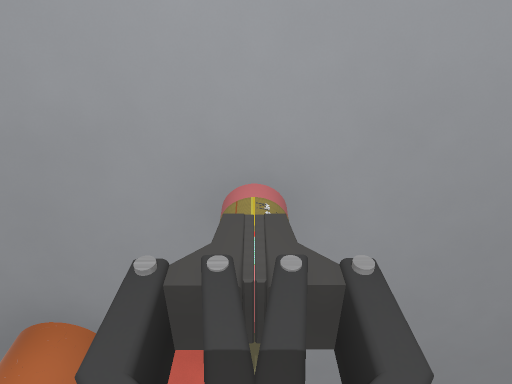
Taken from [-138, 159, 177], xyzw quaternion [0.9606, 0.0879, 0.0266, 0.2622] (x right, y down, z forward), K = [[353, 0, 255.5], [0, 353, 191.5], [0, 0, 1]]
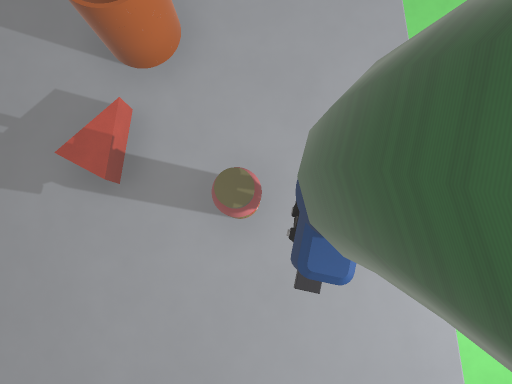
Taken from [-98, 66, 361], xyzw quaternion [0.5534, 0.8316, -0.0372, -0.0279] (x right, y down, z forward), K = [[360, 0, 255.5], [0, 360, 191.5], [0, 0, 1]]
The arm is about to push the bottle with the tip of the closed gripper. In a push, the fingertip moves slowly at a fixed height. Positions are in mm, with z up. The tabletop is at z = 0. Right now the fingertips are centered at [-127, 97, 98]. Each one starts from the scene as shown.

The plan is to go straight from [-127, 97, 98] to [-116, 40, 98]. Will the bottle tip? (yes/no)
yes

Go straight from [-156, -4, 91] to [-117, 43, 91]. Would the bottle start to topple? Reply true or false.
true

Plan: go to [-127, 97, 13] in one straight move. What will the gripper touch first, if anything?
Nothing

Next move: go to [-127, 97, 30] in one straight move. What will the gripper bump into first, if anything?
Nothing
